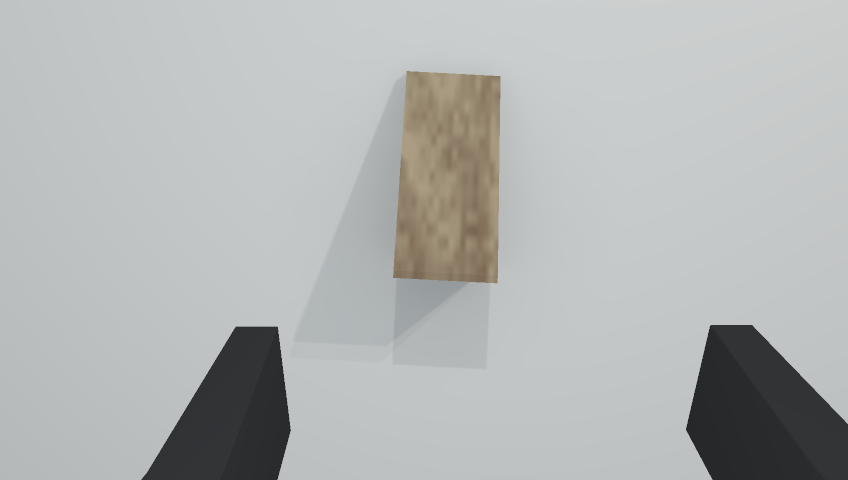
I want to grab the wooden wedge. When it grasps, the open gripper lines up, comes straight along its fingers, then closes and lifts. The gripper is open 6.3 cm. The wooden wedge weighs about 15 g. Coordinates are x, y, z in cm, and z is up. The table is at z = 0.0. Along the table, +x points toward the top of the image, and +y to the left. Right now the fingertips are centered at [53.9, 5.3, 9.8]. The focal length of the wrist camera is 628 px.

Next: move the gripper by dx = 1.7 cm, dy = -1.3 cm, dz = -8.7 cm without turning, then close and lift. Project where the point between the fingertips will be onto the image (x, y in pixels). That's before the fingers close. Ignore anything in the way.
[504, 224]

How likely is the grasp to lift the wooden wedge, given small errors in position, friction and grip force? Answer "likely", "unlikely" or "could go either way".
could go either way
